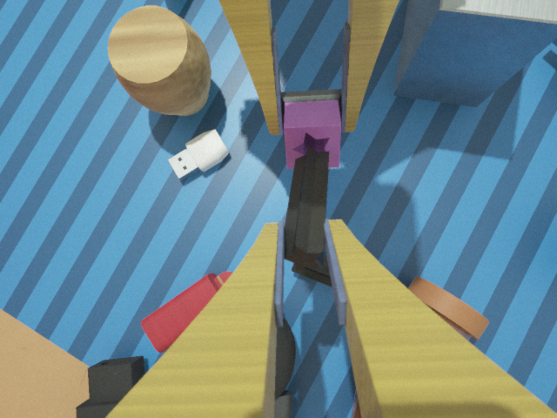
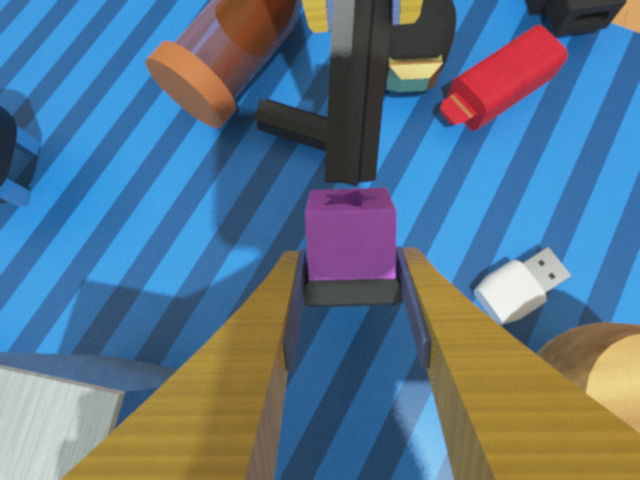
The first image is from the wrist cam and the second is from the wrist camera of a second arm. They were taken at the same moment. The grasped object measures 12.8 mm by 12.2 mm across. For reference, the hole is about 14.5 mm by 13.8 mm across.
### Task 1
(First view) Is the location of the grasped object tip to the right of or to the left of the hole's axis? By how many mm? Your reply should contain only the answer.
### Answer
right, 0.3 mm
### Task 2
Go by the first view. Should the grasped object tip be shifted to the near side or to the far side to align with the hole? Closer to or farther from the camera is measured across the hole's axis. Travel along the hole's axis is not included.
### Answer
near side
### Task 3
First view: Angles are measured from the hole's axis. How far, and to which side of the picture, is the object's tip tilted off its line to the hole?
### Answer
5° to the right
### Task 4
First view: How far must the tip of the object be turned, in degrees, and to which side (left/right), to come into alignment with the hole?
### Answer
5 degrees, left
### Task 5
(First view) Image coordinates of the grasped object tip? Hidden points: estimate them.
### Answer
[313, 158]
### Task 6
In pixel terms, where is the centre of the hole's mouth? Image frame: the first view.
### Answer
[312, 148]
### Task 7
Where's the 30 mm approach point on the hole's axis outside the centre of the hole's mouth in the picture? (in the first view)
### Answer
[315, 206]
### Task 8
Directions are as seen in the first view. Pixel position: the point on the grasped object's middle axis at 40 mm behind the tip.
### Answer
[304, 245]
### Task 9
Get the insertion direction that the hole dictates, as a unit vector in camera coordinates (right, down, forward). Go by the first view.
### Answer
[0.04, -0.72, 0.70]
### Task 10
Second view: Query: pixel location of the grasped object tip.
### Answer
[347, 180]
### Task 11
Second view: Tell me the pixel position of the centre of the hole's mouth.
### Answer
[349, 198]
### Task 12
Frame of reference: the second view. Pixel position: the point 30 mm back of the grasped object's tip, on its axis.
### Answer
[357, 41]
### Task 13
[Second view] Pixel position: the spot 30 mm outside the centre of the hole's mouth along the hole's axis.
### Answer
[346, 63]
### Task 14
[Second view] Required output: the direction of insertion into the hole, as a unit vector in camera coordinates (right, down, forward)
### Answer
[0.05, 0.93, 0.37]
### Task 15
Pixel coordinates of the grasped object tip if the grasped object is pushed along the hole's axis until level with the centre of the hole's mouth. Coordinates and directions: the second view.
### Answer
[347, 197]
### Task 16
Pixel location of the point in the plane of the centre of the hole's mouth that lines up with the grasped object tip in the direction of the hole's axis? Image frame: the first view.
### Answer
[313, 151]
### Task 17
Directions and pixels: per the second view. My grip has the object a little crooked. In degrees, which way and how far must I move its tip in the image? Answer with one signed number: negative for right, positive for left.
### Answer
-5°
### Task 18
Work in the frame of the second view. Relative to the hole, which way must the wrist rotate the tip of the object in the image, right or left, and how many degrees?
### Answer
Right, 5 degrees
